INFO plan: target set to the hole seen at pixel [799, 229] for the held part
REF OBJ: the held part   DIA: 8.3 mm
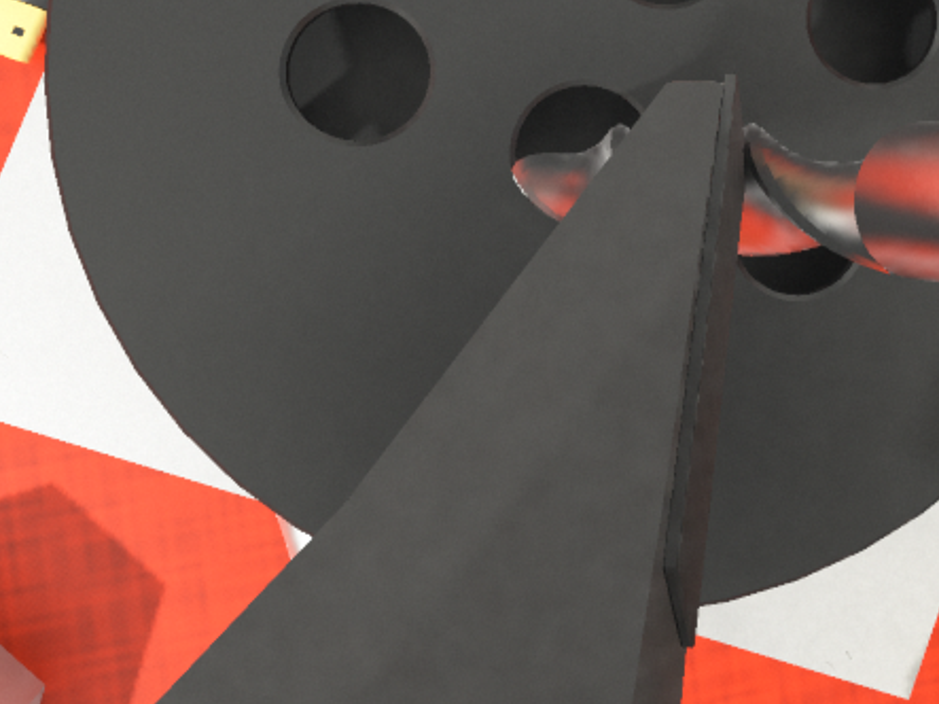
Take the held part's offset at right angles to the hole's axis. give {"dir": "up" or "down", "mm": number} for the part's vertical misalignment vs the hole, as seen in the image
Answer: {"dir": "up", "mm": 4.6}
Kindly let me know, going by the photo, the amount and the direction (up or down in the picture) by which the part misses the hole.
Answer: Up, 4.6 mm
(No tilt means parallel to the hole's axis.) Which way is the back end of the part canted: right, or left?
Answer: It's canted right.
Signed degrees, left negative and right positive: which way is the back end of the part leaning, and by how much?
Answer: +20°
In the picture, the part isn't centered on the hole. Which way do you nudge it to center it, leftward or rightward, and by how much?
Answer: Rightward, 19.6 mm
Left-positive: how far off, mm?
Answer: 19.6 mm
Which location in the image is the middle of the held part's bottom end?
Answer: (562, 177)
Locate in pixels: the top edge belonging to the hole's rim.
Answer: (799, 163)
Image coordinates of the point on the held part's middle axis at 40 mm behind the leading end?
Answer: (814, 193)
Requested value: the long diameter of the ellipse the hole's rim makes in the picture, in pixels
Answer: 132 px
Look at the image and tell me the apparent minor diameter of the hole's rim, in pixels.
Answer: 129 px
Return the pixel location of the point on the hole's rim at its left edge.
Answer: (734, 230)
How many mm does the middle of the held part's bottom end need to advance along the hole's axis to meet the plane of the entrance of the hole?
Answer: Unclear from nearly end-on: roughly 0 to 12 mm. A side view would help.
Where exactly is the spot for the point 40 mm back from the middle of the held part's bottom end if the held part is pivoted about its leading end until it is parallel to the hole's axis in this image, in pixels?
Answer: (579, 192)
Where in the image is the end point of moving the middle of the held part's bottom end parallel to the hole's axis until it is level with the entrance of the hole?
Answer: (560, 175)
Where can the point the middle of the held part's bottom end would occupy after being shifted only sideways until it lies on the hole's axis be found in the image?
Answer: (809, 232)
